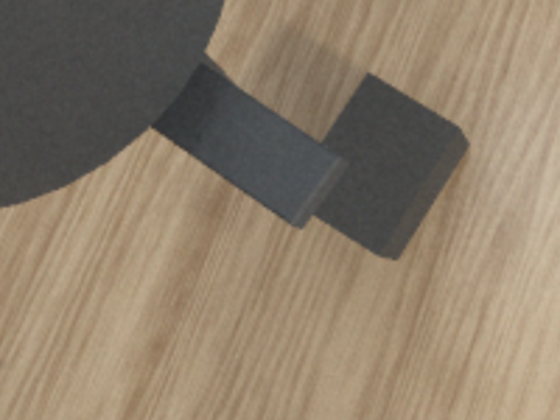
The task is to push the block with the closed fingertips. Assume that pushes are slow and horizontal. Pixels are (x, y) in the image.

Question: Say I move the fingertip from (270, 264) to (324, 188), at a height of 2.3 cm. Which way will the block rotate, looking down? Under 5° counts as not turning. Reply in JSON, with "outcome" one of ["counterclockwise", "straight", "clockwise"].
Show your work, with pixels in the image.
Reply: In the image, it goes mostly up.
The center of mass is at (383, 169).
The push's line passes left of the center of mass.
Pushing up, left of the center of mass, turns it clockwise.
Answer: {"outcome": "clockwise"}
